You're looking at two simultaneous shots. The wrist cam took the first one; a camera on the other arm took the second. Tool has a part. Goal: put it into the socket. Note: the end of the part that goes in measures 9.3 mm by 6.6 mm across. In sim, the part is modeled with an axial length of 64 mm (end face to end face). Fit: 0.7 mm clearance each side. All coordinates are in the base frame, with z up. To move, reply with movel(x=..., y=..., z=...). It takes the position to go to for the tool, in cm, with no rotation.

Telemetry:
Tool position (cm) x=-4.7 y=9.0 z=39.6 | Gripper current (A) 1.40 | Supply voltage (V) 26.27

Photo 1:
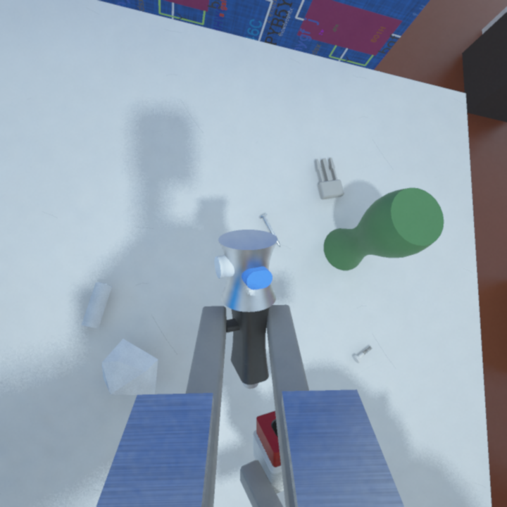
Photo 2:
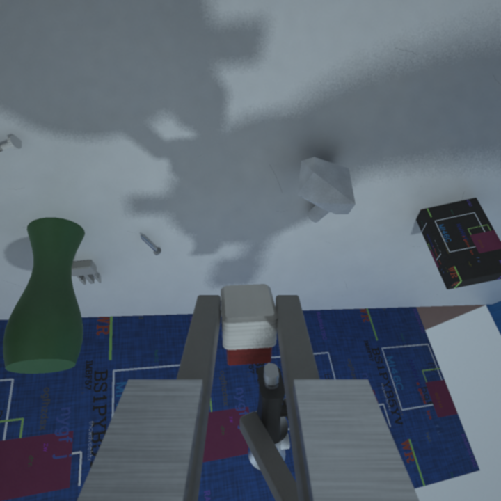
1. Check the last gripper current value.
1.40 A
